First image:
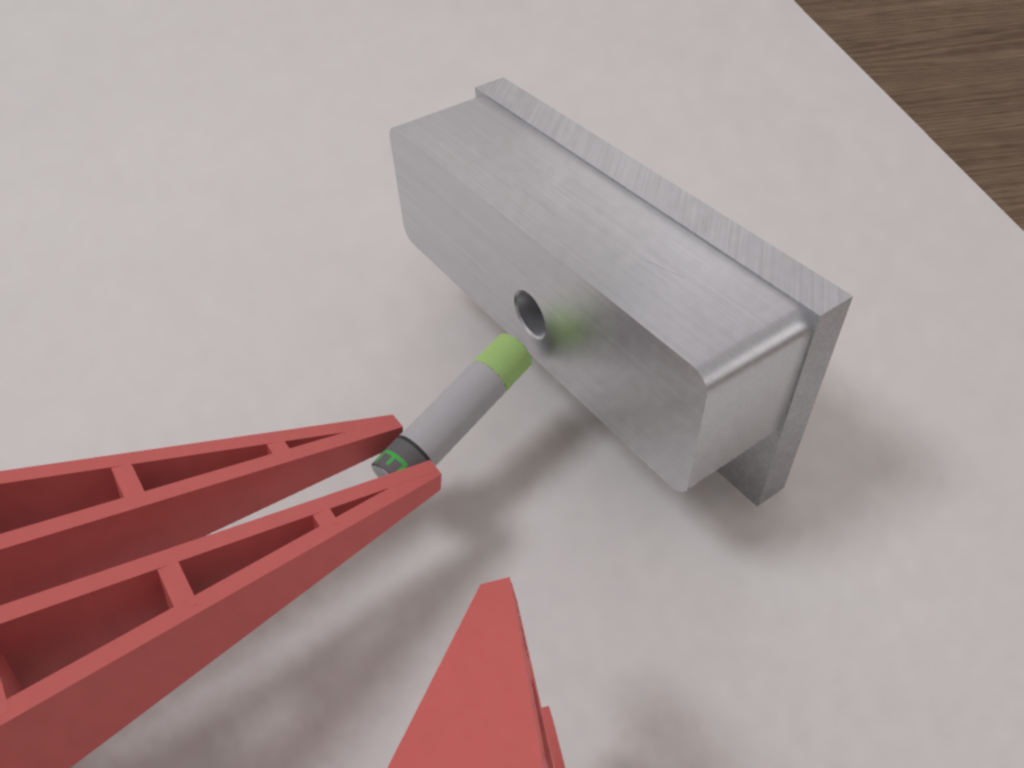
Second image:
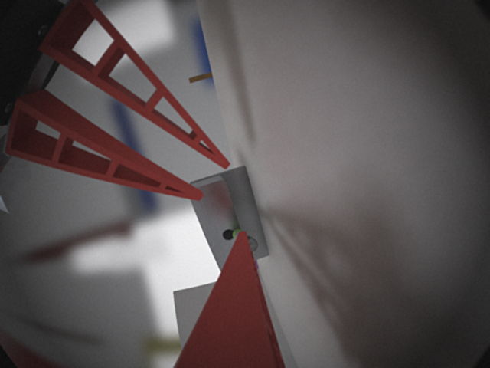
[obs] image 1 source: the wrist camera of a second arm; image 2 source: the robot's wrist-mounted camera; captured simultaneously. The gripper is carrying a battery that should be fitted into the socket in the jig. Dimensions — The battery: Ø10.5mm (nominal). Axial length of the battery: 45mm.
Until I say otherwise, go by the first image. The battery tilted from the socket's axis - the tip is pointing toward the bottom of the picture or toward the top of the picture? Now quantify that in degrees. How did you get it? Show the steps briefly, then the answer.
Tip at [515, 349]
30 mm back along its center line: [431, 436]
If it were straight, that would be at [406, 405]
The difference has a component of 38.7 px toward the bottom of the picture
At about 4.47 px/mm, that's 38.7 / 4.47 = 8.7 mm
Its rear end leans asin(8.7 / 30) = 17° that way, so its tip points toward the top of the picture
Answer: 17° up
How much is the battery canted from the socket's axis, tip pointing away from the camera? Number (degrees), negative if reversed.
4
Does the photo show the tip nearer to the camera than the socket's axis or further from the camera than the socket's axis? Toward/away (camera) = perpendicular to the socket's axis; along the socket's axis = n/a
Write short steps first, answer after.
The first image: tip at [515, 349], socket at [529, 314]
The second image: tip at [238, 234], socket at [228, 234]
Let g be the gap along the axis, d the offset away from the first image's camera, and s the offset downward in the first image
s ≈ 5.8 mm
In the first image it looks 6.6 mm out along the axis: 0.9 g + 0.43 d - 0.01 s = 6.6
In the second image it looks 8.9 mm across the axis (right is positive): 0.82 d + 0.57 s = 8.9
Solving: g = 4.1 mm, d = 6.8 mm
Answer: Further
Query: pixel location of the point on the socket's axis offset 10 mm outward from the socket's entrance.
[494, 332]
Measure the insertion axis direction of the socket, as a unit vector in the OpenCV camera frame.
[0.82, -0.44, 0.38]
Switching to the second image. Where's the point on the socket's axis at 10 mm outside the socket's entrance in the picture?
[229, 240]
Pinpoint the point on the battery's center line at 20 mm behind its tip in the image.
[243, 238]
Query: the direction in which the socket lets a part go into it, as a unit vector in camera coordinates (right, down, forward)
[-0.18, -0.21, 0.96]
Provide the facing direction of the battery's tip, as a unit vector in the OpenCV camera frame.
[-0.24, 0.08, 0.97]
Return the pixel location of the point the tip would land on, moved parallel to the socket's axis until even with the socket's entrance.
[237, 232]
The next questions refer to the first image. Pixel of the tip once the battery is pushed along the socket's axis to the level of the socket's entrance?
[529, 342]
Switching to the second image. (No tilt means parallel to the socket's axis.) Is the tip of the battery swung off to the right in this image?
No.
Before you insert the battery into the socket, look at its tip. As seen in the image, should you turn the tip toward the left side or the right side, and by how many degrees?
The right side, 7 degrees
